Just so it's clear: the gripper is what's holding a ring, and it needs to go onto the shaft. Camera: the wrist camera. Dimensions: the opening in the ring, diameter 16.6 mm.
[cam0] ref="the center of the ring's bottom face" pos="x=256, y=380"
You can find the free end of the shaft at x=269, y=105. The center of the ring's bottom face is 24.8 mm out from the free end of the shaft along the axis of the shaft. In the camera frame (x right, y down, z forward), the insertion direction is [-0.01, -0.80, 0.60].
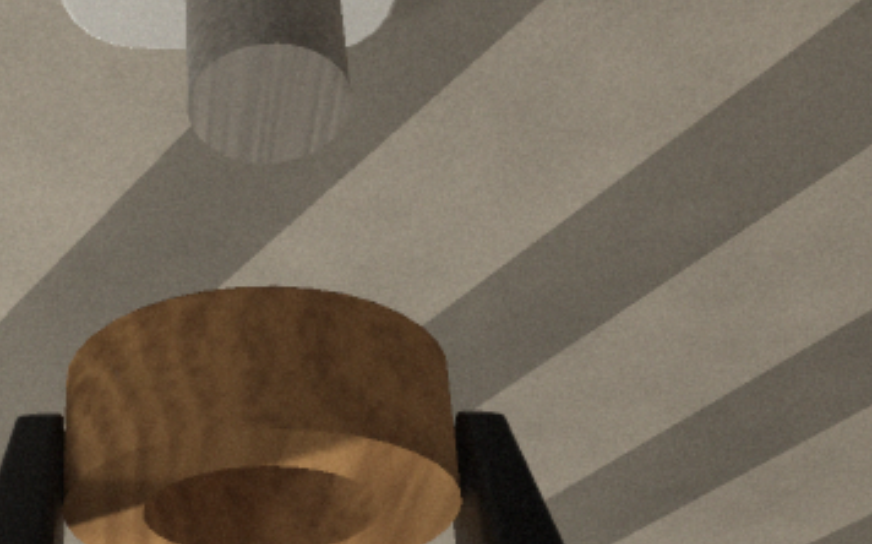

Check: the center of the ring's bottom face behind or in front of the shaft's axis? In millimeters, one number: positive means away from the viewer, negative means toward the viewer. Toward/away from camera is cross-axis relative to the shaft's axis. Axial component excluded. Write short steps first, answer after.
Leading end at x=256, y=380, shaft at x=269, y=105
Gap along the axis ≈ 24.8 mm
Pushed straight on, it lands at x=243, y=139
Its miss has a component of 31.7 px away from the viewer
Scale that way ≈ 8.68 px/mm
Offset = 31.7 / 8.68 = 3.7 mm
=> +3.7

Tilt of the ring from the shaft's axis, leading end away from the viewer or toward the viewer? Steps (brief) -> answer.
If it were straight, the ring would be seen about 55° from end-on
It's seen about 63° from end-on
Its tail end leans 63 - 55 = 8° away from the viewer, so its leading end points toward the viewer
=> toward
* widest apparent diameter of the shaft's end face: 164 px
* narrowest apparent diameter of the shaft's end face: 119 px
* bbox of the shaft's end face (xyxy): [187, 43, 351, 162]
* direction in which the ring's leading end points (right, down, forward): [-0.01, -0.88, 0.48]
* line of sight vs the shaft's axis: 44°
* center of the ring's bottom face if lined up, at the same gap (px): x=285, y=349
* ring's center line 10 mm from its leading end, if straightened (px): x=262, y=497
